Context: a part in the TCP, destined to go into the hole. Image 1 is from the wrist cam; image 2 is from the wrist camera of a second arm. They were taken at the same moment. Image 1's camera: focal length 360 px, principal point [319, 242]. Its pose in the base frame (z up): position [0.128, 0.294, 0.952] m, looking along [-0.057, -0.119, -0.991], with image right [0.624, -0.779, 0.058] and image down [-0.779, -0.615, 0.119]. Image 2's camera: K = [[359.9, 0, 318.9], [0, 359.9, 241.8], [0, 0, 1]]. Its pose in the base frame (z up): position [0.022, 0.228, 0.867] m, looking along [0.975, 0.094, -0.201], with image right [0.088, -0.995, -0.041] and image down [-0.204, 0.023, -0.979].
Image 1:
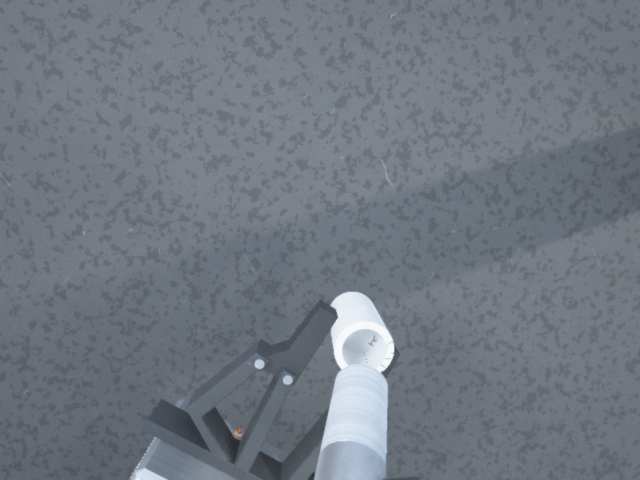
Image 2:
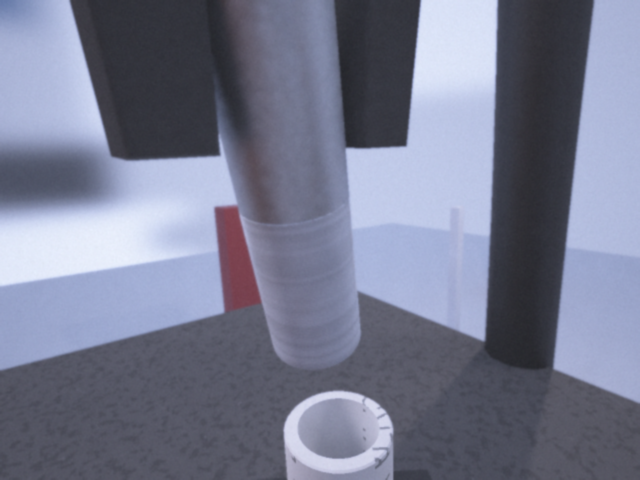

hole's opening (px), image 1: [364, 350]
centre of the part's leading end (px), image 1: [361, 384]
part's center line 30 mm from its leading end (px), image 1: [352, 461]
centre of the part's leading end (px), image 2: [316, 335]
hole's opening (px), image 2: [338, 425]
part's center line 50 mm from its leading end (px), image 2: [273, 73]
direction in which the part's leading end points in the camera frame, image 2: [0.12, 0.85, 0.51]
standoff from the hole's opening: 25.3 mm
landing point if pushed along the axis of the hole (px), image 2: [321, 436]
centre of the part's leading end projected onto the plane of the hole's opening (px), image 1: [352, 352]
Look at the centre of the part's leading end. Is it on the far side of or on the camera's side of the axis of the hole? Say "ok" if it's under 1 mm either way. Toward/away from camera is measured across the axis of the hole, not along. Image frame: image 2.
camera's side
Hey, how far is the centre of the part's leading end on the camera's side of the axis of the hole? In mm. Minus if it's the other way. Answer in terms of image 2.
3.3
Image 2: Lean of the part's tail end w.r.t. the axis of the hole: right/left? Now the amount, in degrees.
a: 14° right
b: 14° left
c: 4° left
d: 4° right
c
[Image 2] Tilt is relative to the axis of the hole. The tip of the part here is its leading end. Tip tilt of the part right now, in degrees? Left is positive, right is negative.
-4°
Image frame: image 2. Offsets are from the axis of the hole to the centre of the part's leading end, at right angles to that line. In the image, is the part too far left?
Yes
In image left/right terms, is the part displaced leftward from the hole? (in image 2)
Yes
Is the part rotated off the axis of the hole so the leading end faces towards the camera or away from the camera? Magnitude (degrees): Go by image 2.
away, 17°
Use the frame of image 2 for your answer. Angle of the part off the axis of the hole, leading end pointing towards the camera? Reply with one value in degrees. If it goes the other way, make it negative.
-17
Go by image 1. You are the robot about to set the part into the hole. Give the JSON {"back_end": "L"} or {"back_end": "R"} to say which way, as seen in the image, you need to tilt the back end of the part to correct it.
{"back_end": "R"}
